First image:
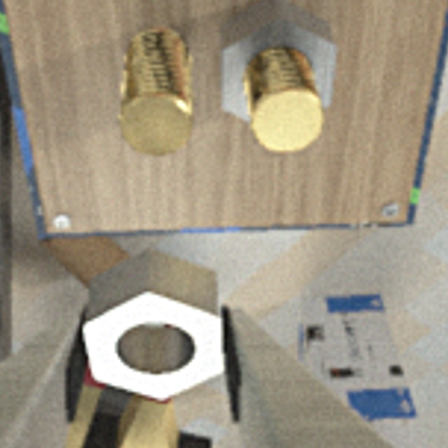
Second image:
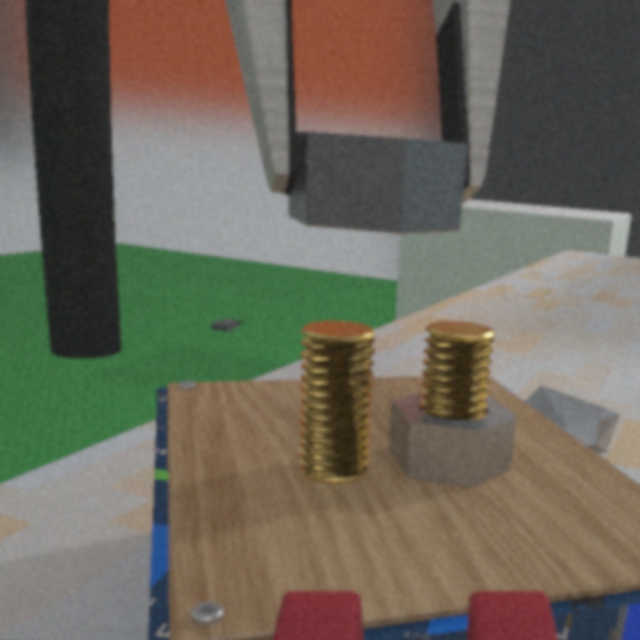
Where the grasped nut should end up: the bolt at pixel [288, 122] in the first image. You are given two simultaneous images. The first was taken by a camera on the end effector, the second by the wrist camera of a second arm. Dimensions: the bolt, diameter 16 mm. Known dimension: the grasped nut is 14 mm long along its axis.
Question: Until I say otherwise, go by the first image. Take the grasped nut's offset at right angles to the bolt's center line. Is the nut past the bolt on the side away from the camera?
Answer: Yes

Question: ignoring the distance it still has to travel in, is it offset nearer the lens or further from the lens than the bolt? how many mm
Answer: further from the lens, 25 mm

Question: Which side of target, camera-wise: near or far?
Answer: Far.

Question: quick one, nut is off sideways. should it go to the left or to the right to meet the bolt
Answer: to the right

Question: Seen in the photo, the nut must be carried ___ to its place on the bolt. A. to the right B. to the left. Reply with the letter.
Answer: A
